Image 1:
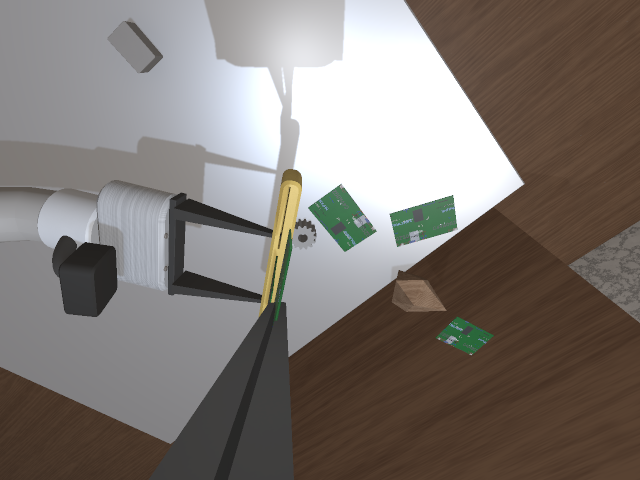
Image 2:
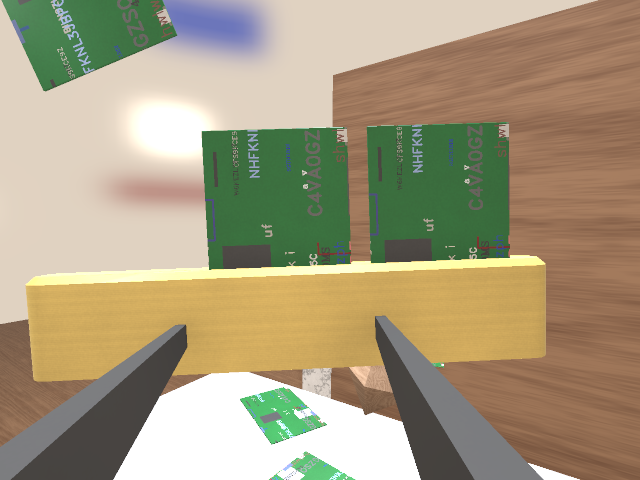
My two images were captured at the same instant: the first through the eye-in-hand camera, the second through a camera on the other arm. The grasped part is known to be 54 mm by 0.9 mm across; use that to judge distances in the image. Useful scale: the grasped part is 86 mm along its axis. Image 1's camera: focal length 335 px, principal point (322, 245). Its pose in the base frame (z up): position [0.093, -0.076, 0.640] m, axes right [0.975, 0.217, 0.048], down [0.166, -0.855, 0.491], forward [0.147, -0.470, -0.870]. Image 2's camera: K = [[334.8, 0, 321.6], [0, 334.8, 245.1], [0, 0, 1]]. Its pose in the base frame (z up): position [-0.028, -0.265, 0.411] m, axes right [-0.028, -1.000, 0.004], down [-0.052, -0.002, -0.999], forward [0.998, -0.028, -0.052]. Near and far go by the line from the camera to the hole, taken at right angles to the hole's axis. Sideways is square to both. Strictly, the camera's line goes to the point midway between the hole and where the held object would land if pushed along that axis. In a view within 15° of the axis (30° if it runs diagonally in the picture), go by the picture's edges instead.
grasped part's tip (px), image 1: (281, 272)
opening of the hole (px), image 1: (283, 219)
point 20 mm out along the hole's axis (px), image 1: (282, 229)
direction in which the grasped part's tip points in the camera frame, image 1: [-0.10, -0.13, 0.99]
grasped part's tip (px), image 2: (110, 63)
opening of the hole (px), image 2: (116, 273)
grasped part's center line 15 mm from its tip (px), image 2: (92, 23)
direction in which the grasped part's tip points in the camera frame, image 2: [0.37, 0.92, 0.09]
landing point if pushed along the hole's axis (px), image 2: (124, 272)
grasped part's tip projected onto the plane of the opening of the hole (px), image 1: (286, 221)

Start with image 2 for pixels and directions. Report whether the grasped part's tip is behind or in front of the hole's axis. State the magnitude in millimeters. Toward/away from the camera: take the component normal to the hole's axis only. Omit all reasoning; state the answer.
1 mm behind

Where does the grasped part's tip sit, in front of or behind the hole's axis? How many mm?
1 mm behind

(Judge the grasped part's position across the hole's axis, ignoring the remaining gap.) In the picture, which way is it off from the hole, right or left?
right

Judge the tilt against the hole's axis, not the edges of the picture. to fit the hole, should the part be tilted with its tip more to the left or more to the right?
left

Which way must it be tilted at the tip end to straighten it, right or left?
left

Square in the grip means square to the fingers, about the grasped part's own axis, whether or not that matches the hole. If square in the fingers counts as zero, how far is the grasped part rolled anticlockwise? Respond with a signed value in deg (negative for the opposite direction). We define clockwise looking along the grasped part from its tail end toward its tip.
-13

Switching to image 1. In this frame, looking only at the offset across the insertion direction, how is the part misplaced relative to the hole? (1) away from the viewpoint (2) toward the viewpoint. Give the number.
1

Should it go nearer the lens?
Yes

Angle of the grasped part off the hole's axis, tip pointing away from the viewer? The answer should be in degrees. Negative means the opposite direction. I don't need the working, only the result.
20

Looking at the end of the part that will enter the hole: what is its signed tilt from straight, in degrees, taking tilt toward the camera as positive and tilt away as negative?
-20°
